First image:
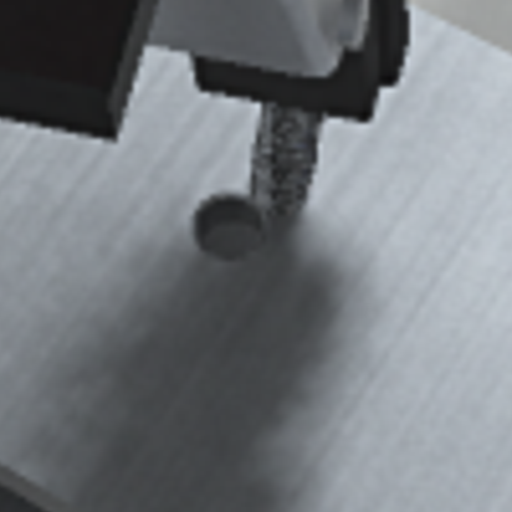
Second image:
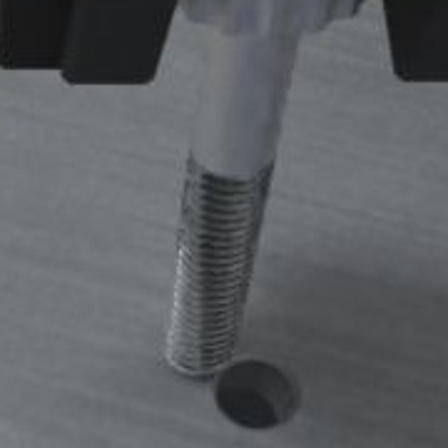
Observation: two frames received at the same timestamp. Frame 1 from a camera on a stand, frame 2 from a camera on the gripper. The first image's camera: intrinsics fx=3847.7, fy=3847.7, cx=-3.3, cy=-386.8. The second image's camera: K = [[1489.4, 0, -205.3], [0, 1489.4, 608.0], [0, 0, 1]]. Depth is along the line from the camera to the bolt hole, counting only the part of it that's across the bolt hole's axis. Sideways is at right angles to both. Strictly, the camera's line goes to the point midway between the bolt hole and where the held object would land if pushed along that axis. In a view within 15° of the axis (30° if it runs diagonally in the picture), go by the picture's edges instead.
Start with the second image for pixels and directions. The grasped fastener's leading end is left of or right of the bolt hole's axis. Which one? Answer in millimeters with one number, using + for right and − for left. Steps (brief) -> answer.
Tip at (198, 347), bolt hole at (256, 391)
Gap along the axis ≈ 0.6 mm
Pushed straight in, it lands at (196, 351)
Its miss has a component of 71.3 px left
Scale that way ≈ 12.29 px/mm
Offset = 71.3 / 12.29 = 5.8 mm
So: -5.8
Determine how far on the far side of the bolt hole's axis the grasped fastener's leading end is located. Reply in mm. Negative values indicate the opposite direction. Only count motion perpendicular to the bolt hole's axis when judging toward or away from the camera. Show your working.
The second image: tip at (198, 347), bolt hole at (256, 391)
The first image: tip at (279, 188), bolt hole at (229, 225)
Let g be the gap along the axis, d the offset away from the second image's camera, and s the offset to the right in the second image
s ≈ -5.8 mm
In the second image it looks 1.1 mm out along the axis: 0.53 g + 0.85 d + 0.04 s = 1.1
In the first image it looks 2.9 mm out along the axis: 0.47 g - 0.67 d - 0.58 s = 2.9
Solving: g = 0.7 mm, d = 1.2 mm
So: 1.2
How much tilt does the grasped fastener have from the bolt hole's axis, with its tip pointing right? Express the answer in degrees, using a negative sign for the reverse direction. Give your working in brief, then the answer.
Tip at (198, 347)
30 mm back along its center line: (247, 67)
If it were straight, that would be at (307, 110)
The difference has a component of 74.0 px left
At about 15.64 px/mm, that's 74.0 / 15.64 = 4.7 mm
Its top leans asin(4.7 / 30) = 9° that way, so its tip points right
So: 9
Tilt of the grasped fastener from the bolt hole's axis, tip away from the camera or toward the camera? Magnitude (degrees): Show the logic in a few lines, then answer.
If it were straight, the grasped fastener would be seen about 33° from end-on
It's seen about 37° from end-on
Its top leans 37 - 33 = 4° away from the camera, so its tip points toward the camera
So: toward, 4 degrees
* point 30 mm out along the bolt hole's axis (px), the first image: (208, 66)
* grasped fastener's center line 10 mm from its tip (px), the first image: (289, 129)
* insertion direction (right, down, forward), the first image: [0.11, 0.60, 0.80]
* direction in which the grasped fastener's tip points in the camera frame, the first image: [-0.04, 0.66, 0.75]
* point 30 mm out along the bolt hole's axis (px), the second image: (383, 165)
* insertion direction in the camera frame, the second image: [0.02, 0.34, 0.94]
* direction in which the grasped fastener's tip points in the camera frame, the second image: [0.13, 0.45, 0.88]
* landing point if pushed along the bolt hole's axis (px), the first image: (279, 191)
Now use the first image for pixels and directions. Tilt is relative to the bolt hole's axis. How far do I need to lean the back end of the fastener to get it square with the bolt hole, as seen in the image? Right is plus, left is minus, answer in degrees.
-9°
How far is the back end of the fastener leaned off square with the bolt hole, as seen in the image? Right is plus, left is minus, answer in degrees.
9°
